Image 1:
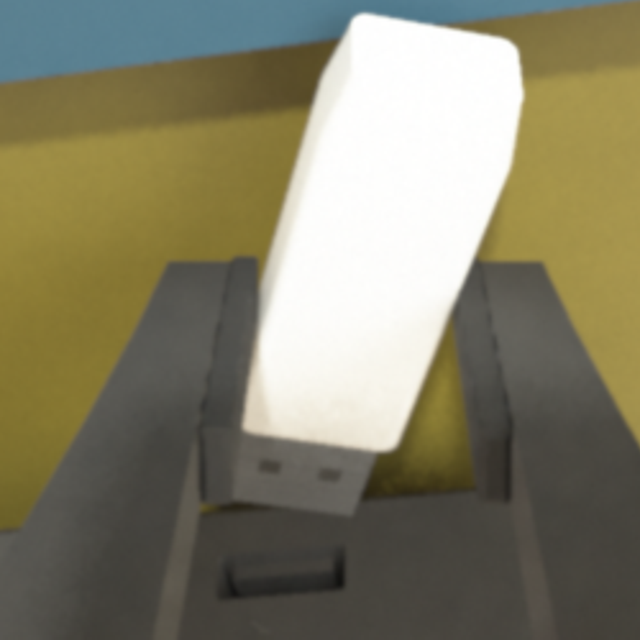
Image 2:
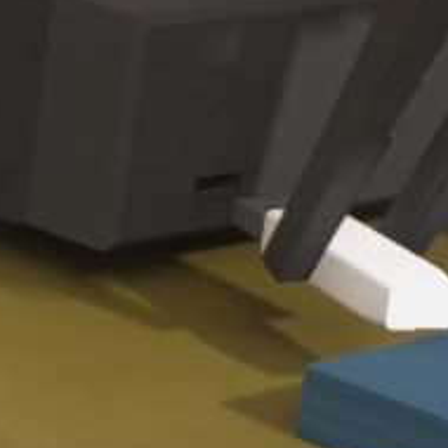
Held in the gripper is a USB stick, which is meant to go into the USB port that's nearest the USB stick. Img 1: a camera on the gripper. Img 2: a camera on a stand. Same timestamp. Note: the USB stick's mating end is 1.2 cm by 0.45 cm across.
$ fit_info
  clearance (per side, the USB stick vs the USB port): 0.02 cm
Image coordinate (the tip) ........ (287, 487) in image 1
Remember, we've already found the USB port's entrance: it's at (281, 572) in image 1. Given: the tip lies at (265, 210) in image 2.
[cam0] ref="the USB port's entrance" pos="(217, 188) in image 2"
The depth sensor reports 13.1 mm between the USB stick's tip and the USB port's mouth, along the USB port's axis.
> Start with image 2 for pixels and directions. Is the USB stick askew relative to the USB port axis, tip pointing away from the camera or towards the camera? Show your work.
If it were straight, the USB stick would be seen about 53° from end-on
It's seen about 33° from end-on
Its back end leans 53 - 33 = 20° towards the camera, so its tip points away from the camera
Final answer: Away
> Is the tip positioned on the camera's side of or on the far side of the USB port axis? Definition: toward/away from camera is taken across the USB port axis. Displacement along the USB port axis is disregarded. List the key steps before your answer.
Image 2: tip at (265, 210), USB port at (217, 188)
Image 1: tip at (287, 487), USB port at (281, 572)
Let g be the gap along the axis, d the offset away from image 2's camera, and s the offset downward in image 2
s ≈ 1.0 mm
In image 2 it looks 8.7 mm out along the axis: 0.79 g + 0.61 d = 8.7
In image 1 it looks 2.8 mm across the axis (right is positive): -0.81 d + 0.58 s = 2.8
Solving: g = 13.1 mm, d = -2.7 mm
Final answer: Camera's side
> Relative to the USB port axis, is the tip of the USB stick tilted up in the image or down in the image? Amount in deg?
7 deg up
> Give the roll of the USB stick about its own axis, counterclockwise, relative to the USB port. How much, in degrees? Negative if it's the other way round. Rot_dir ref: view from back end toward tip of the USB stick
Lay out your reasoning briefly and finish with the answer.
Across its tip, its midline runs from (263, 223) to (267, 197)
Matched to the USB port, that would run from (263, 223) to (267, 197)
So it's rolled about 0°
Final answer: 0
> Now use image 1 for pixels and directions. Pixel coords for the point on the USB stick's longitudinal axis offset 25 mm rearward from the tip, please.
(350, 306)
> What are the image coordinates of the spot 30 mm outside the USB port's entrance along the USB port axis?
(218, 370)
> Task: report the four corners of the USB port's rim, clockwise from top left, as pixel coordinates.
(218, 555), (346, 544), (346, 589), (215, 601)
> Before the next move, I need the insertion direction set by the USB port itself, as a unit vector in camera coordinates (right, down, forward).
[0.15, 0.77, 0.62]
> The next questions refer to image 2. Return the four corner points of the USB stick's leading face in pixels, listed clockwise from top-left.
(235, 198), (298, 197), (294, 223), (231, 223)
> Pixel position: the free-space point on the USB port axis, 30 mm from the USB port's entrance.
(354, 235)
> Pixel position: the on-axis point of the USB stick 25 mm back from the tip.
(337, 255)
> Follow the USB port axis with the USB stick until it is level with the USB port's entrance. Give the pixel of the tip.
(206, 190)
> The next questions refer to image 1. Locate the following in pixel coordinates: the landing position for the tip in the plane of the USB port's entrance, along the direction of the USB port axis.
(311, 569)
